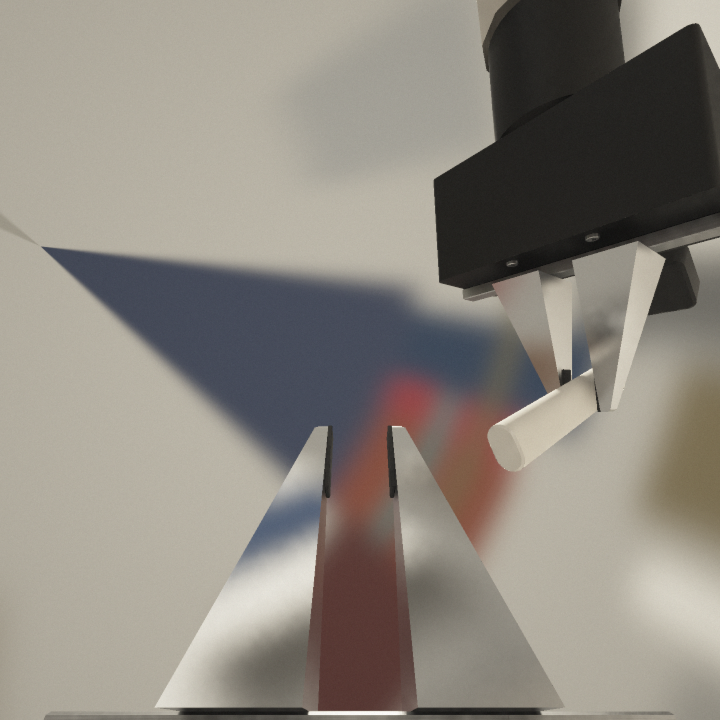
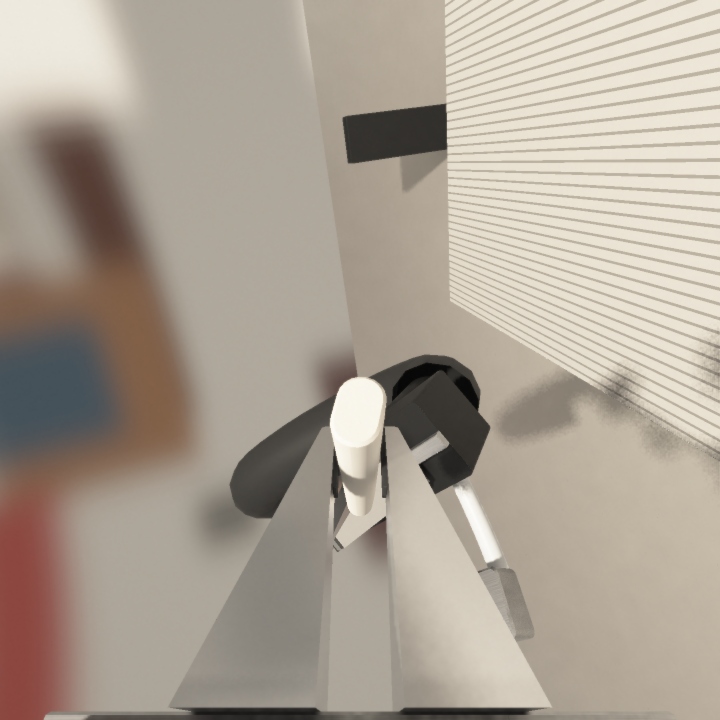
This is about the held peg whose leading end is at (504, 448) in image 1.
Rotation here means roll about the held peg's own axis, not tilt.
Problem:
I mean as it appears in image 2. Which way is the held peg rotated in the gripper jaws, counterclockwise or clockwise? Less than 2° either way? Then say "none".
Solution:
clockwise
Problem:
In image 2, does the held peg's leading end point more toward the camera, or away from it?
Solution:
away
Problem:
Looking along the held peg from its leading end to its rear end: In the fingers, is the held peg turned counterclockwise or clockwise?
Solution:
counterclockwise
